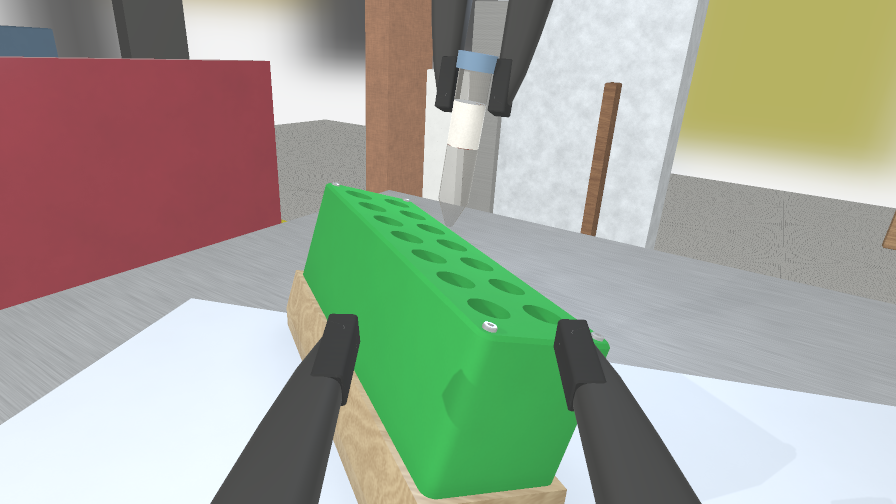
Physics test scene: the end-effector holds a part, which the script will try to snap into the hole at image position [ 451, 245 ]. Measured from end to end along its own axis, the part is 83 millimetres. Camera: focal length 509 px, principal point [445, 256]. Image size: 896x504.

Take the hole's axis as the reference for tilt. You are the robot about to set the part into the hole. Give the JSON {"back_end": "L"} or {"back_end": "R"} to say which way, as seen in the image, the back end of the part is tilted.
{"back_end": "L"}

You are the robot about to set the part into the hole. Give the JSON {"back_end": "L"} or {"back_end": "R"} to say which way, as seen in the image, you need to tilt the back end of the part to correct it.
{"back_end": "R"}

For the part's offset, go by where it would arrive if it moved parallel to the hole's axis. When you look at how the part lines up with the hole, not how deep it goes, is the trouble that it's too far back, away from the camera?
Yes

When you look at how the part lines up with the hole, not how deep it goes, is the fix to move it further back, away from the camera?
No

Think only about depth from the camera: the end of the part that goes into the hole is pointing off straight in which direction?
Away from the camera

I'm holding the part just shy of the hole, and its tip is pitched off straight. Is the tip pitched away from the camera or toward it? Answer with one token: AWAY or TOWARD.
AWAY

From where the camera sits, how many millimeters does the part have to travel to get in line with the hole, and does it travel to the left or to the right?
5 mm, to the right

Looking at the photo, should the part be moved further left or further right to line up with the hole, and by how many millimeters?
Further right, 5 mm

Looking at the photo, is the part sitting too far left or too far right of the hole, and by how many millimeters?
Too far left, 5 mm
